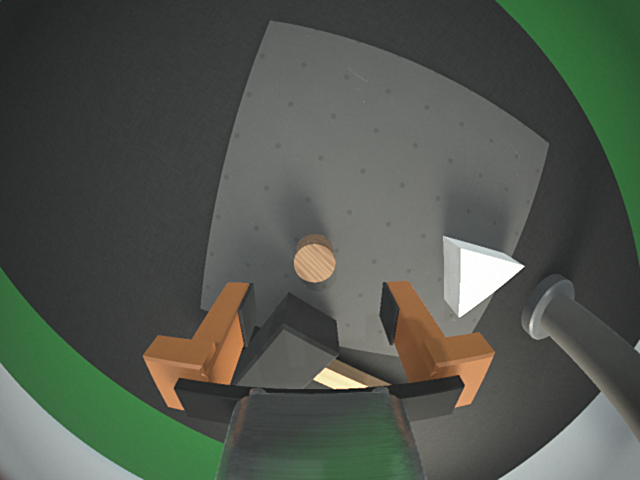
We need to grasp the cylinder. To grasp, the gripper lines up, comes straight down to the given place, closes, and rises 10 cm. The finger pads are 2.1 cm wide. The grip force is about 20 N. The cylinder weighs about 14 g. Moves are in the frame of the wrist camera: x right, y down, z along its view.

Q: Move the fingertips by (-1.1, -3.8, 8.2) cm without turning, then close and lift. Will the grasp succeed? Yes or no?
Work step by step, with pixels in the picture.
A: Open fingertips: (265, 231) and (345, 230)
Their height above the table: 1.2 cm
Way in: clear.
The fingers overlap it by 1.6 cm from their tips.
They only catch its edge, so the first finger pushes it aside.
Answer: No

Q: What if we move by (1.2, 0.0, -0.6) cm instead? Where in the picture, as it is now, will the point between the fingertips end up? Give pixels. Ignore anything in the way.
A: (342, 303)

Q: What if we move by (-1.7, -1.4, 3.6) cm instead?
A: (292, 267)

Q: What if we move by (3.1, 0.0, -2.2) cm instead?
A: (388, 310)

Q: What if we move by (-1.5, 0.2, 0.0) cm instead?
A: (289, 304)
